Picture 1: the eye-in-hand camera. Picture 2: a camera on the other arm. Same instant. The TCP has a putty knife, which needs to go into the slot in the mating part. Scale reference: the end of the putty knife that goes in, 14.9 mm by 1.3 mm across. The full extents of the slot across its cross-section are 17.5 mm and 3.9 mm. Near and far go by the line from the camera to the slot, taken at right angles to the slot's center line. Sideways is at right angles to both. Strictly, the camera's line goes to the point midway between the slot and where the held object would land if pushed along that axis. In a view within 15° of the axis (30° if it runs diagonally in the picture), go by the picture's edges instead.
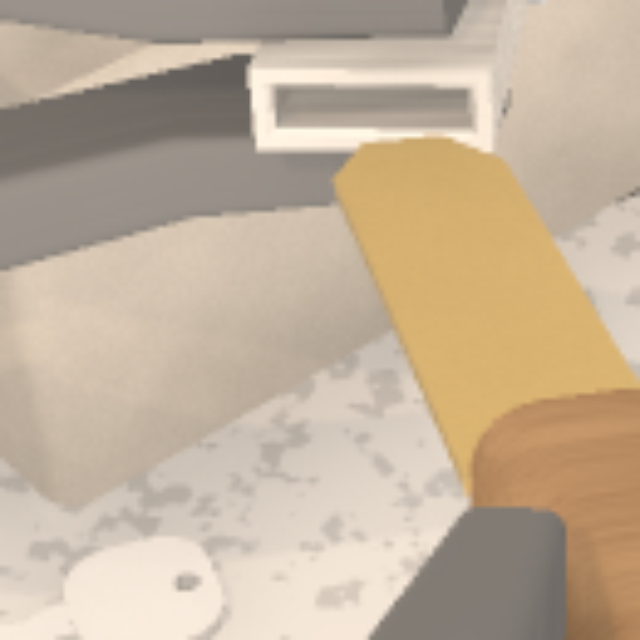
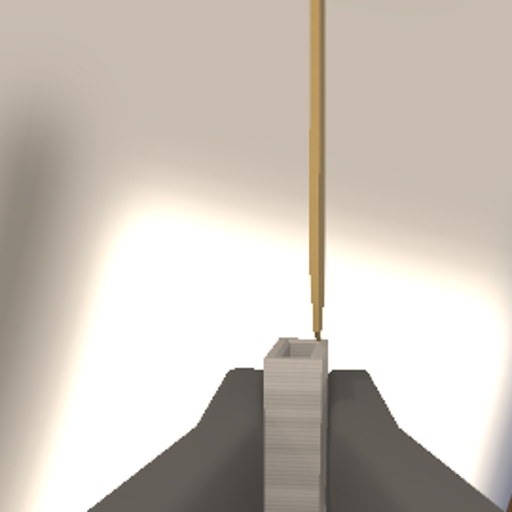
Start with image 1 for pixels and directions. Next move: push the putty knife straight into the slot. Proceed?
No. Swing the putty knife's back end 16° left and 8° away from the camera, pivoting on its tip. Move the putty knife 3.4 mm left and 1.3 mm toward the camera. Then slide it straight in.
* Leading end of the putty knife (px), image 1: (402, 142)
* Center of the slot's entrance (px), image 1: (371, 111)
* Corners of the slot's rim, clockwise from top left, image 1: (270, 89), (469, 91), (471, 132), (275, 130)
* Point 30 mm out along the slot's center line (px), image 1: (319, 264)
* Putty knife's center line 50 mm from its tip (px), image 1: (533, 395)
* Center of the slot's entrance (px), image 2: (299, 347)
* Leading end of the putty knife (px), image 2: (317, 336)
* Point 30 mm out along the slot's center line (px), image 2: (302, 127)
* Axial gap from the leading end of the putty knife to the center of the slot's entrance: 1.2 mm
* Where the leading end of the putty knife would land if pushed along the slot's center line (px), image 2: (317, 345)
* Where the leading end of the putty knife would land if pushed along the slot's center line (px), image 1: (404, 136)

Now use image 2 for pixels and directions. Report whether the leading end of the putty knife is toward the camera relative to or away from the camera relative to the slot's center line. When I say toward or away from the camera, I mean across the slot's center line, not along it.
Away

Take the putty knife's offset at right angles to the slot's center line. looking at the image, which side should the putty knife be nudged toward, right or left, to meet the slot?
left

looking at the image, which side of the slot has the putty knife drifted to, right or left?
right
